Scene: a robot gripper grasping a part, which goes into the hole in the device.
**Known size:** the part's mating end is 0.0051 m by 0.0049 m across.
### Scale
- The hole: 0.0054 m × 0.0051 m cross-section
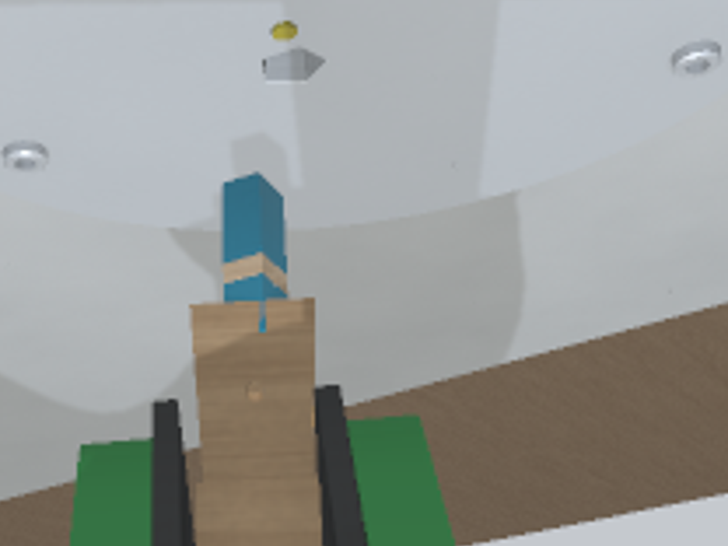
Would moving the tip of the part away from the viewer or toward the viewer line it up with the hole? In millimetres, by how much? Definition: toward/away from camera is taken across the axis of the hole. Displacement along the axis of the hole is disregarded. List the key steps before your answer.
Leading end at (249, 196), hole at (292, 67)
Gap along the axis ≈ 11.0 mm
Pushed straight in, it lands at (240, 69)
Its miss has a component of 3.4 px toward the viewer
Scale that way ≈ 6.61 px/mm
Offset = 3.4 / 6.61 = 0.5 mm
=> 0.5 mm away
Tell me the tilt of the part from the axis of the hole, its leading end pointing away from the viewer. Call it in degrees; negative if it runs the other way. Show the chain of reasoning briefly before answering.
If it were straight, the part would be seen about 64° from end-on
It's seen about 43° from end-on
Its back end leans 64 - 43 = 21° toward the viewer, so its leading end points away from the viewer
=> 21
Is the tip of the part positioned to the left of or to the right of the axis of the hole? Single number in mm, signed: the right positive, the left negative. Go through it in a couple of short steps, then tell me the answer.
Leading end at (249, 196), hole at (292, 67)
Gap along the axis ≈ 11.0 mm
Pushed straight in, it lands at (240, 69)
Its miss has a component of 52.0 px to the left
Scale that way ≈ 12.3 px/mm
Offset = 52.0 / 12.3 = 4.2 mm
=> -4.2
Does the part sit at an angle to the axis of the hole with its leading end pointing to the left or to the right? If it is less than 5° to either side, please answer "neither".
neither
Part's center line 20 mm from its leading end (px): (255, 389)
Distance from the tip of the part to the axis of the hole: 4.3 mm
